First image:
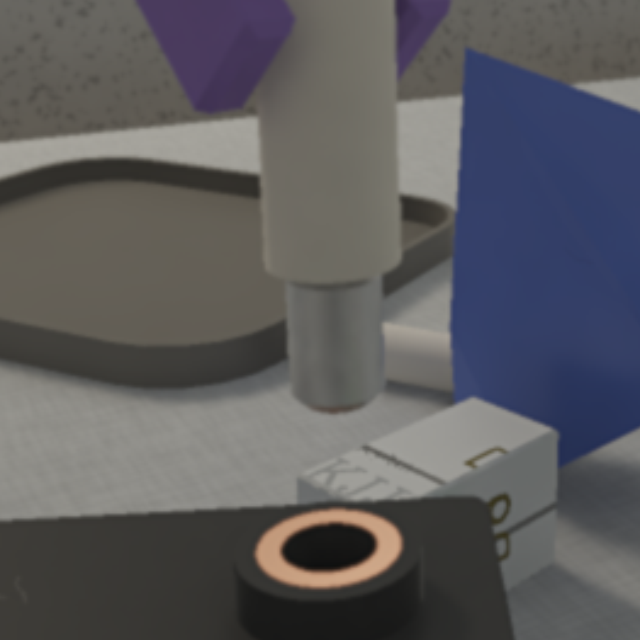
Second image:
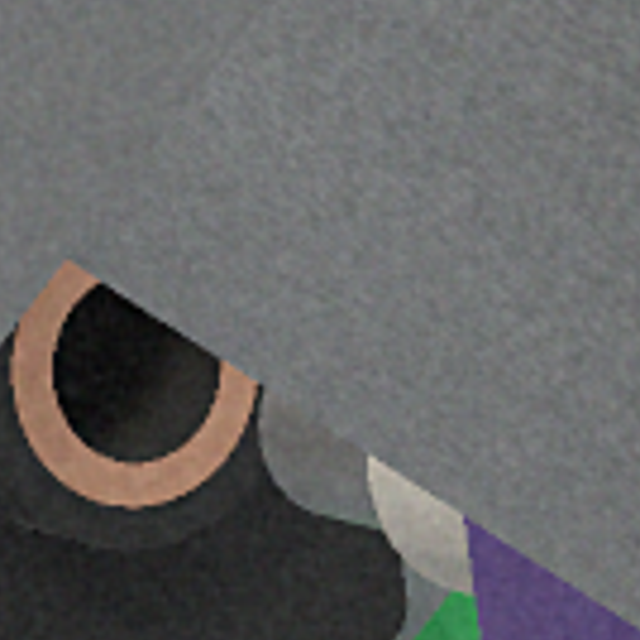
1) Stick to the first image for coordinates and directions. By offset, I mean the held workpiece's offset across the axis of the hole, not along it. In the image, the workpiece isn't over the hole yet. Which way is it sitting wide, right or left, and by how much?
Right, 1 mm
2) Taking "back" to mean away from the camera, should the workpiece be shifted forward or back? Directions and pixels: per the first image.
back
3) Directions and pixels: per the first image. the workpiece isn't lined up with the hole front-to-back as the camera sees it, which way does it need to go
back, away from the camera
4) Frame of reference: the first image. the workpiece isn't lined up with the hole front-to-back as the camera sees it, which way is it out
forward, toward the camera
